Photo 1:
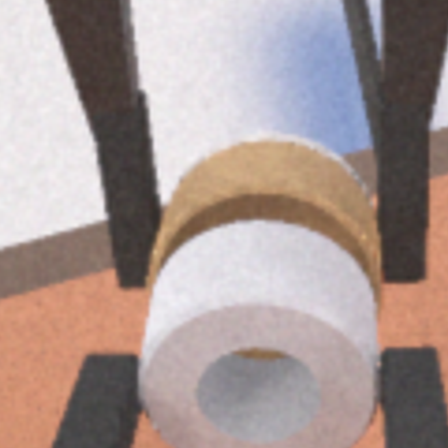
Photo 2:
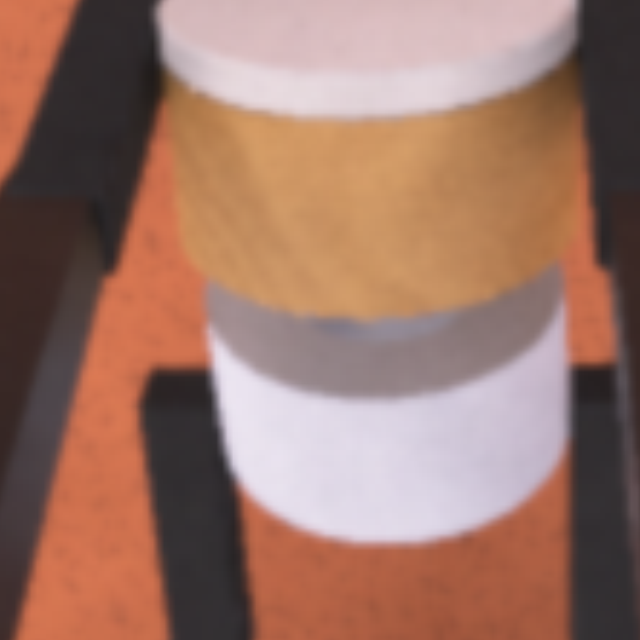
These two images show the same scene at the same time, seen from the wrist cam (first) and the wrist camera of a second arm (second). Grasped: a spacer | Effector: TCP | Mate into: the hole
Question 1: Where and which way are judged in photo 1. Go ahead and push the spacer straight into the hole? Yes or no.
No. Swing the spacer's rear end 7° to the near side, pivoting on its leading end. Then slide it straight in.
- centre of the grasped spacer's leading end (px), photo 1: (262, 315)
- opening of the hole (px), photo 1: (265, 293)
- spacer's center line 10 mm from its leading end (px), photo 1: (260, 354)
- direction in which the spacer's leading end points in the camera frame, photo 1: [-0.03, -0.47, 0.88]
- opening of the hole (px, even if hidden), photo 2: (380, 219)
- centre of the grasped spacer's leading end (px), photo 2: (384, 285)
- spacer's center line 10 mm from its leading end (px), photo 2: (390, 361)
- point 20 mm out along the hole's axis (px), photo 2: (390, 387)
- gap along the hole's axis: 7.6 mm
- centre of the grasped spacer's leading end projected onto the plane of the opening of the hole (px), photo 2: (380, 219)
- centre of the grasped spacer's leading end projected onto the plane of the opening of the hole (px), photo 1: (265, 293)
